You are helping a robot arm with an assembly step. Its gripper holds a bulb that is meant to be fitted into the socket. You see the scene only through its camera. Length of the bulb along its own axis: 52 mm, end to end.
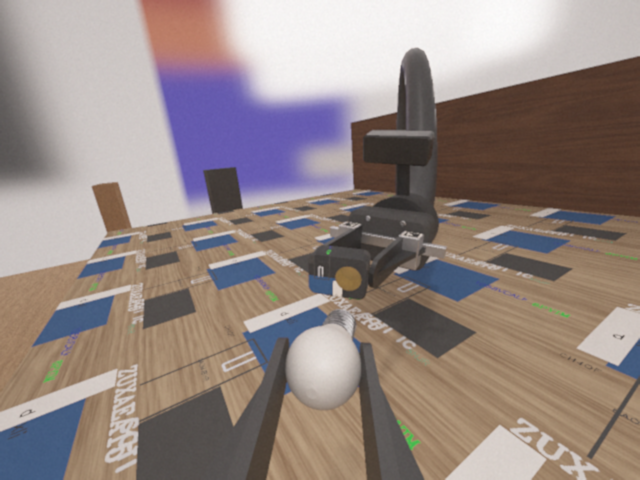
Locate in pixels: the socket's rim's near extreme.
(352, 267)
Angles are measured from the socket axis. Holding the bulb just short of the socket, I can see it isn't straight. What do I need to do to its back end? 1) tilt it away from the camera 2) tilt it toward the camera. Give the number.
1
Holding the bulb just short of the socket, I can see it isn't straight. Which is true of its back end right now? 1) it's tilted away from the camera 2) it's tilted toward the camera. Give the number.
2
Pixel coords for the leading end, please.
(341, 322)
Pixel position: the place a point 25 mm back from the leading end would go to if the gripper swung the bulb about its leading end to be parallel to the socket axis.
(330, 354)
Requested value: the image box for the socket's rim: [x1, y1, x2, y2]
[335, 266, 361, 290]
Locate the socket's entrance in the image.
(348, 278)
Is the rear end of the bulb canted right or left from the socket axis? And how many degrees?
2° left
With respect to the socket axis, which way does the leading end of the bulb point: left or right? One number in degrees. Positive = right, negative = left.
2
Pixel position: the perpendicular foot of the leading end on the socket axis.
(335, 310)
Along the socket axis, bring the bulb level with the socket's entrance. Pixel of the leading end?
(352, 288)
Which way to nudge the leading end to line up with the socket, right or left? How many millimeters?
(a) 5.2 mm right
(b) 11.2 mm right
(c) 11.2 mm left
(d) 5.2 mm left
d
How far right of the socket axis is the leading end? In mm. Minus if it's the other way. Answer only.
5.2
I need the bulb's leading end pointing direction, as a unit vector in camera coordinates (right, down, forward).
[0.28, -0.21, 0.93]
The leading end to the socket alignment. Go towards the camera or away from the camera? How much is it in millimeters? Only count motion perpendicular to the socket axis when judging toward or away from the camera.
5.7 mm towards
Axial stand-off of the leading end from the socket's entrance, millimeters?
40.1 mm
